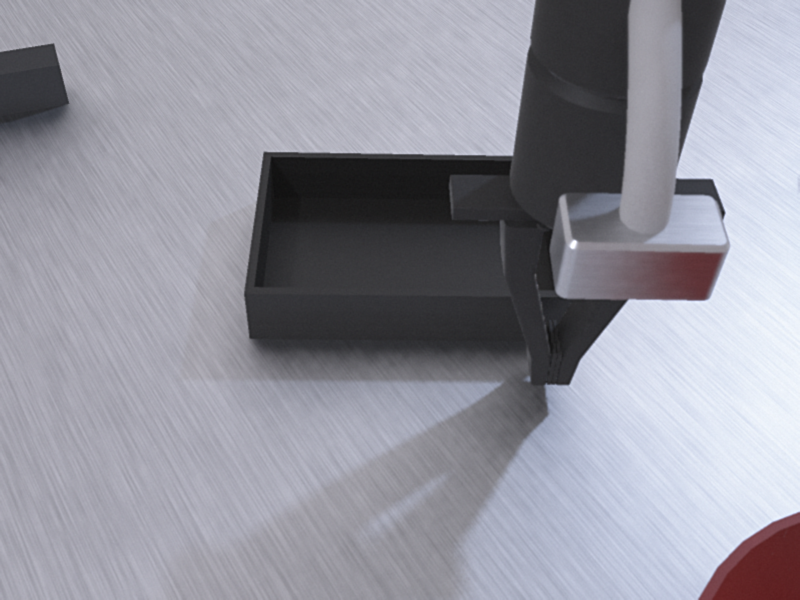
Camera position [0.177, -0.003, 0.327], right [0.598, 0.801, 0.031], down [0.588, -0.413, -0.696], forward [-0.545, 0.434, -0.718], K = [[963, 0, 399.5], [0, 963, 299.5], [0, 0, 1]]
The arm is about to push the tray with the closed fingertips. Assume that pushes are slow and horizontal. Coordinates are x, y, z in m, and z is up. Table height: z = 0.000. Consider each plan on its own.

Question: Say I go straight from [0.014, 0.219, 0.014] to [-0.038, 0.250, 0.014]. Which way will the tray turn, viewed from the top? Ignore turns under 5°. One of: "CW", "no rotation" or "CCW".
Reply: CCW

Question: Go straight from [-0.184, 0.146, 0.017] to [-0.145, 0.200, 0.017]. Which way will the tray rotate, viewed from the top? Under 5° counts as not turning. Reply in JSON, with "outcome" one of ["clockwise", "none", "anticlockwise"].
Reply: {"outcome": "clockwise"}

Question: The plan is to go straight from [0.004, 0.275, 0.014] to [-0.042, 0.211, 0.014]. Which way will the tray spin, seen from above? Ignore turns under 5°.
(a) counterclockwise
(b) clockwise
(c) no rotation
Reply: b

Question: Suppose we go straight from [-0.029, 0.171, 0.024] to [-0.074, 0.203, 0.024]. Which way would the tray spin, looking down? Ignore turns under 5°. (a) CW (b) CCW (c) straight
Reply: c
